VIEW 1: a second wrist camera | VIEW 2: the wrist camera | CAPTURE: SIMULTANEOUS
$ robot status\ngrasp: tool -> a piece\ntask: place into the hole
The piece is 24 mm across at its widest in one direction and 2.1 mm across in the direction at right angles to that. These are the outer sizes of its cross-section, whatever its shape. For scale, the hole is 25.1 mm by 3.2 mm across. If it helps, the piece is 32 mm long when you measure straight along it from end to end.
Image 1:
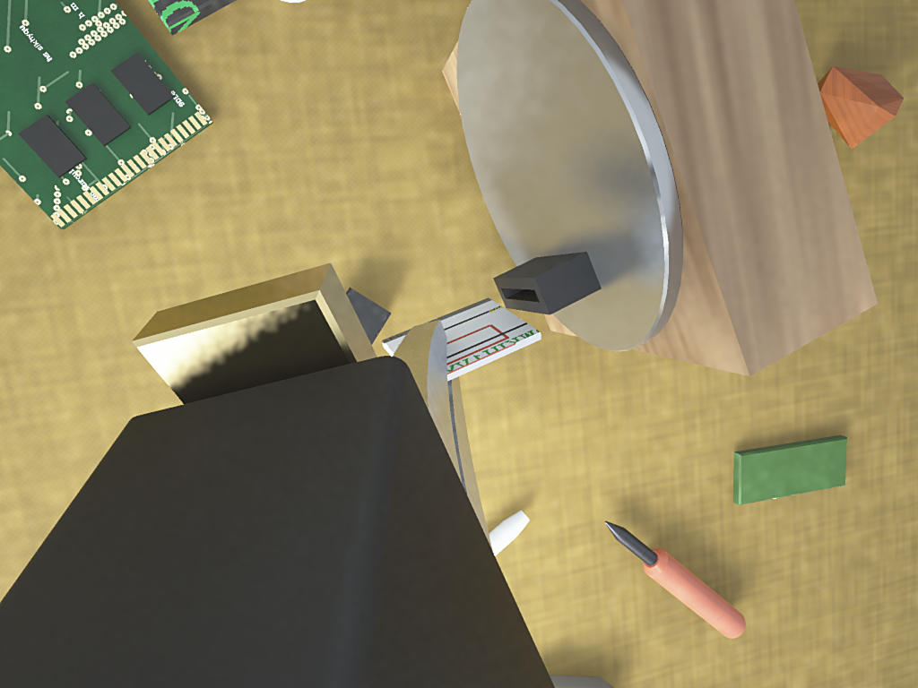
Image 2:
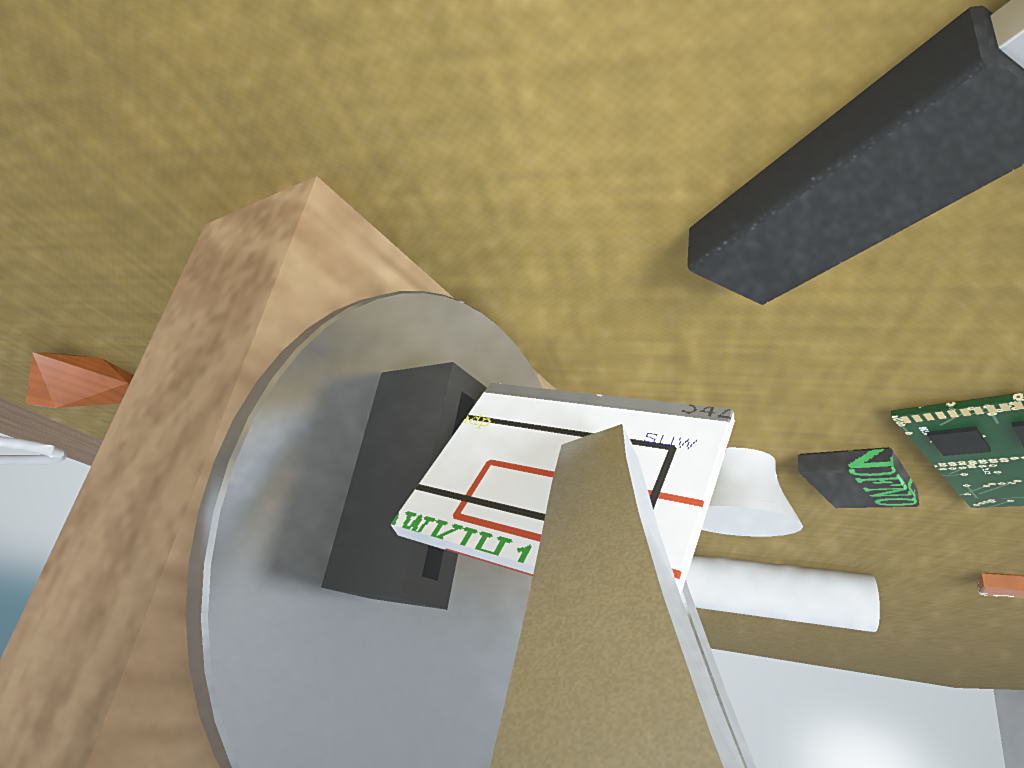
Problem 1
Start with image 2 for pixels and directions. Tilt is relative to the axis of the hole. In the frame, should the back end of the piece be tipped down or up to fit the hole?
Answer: up
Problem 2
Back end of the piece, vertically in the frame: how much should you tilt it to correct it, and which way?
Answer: 11°, up
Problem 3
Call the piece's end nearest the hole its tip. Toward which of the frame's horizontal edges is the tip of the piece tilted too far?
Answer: Toward the top edge
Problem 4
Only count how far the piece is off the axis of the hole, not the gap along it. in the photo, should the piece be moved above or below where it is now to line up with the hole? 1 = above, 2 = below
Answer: 2
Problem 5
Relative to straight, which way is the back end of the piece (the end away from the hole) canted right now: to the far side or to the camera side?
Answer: Far side
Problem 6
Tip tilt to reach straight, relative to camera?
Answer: 2° away from the camera.
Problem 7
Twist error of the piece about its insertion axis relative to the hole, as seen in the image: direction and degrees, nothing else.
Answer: clockwise 23°
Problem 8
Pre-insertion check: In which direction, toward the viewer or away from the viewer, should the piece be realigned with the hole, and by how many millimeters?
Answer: Away from the viewer, 4.0 mm
